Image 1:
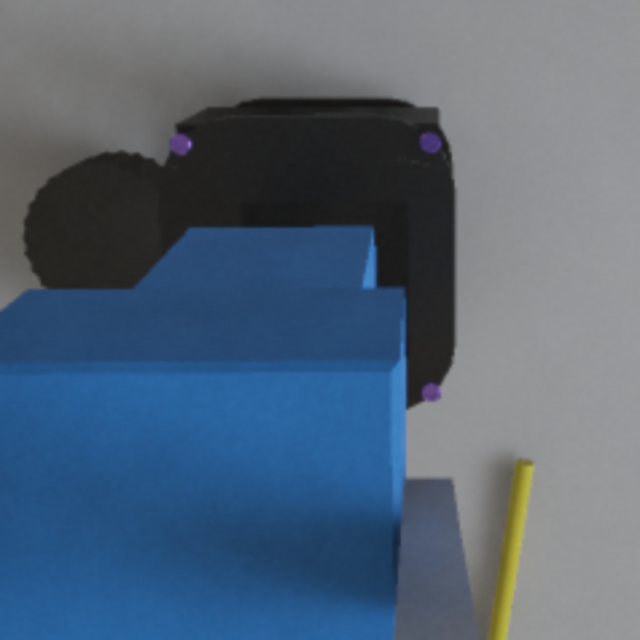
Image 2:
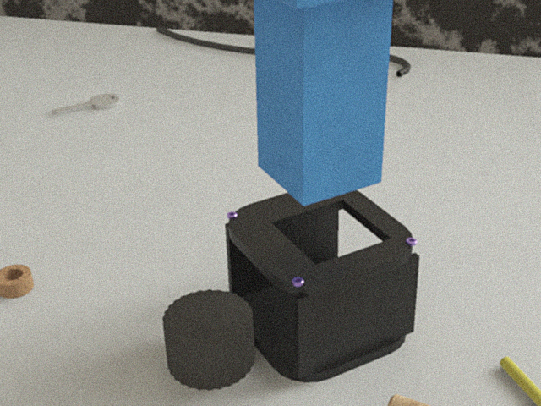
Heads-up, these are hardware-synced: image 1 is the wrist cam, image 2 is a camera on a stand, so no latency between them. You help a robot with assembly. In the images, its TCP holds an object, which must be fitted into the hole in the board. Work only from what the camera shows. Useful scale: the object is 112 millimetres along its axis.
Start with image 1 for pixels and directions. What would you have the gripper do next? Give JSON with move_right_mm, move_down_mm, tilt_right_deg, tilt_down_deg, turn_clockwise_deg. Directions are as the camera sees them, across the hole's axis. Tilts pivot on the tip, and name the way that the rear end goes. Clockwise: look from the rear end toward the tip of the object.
{"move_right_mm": 5.6, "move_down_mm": 0.1, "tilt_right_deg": -1, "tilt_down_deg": -1, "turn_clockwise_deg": 0}

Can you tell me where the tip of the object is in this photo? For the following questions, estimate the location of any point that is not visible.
[285, 313]

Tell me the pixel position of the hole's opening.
[325, 283]

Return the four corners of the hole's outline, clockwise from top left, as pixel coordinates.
[239, 202], [407, 201], [409, 362], [246, 362]

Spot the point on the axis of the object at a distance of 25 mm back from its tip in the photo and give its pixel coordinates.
[270, 350]

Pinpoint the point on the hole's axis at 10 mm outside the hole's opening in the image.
[321, 294]

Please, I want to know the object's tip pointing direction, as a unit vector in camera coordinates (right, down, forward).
[-0.01, -0.24, 0.97]

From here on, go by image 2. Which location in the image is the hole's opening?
[330, 230]

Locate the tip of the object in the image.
[318, 176]

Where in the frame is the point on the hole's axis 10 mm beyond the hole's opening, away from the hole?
[330, 209]

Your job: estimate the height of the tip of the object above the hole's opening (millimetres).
26.8 mm

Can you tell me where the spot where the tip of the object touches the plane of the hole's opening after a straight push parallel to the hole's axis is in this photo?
[318, 233]

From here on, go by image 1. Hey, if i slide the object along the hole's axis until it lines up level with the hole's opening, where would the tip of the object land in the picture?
[300, 282]
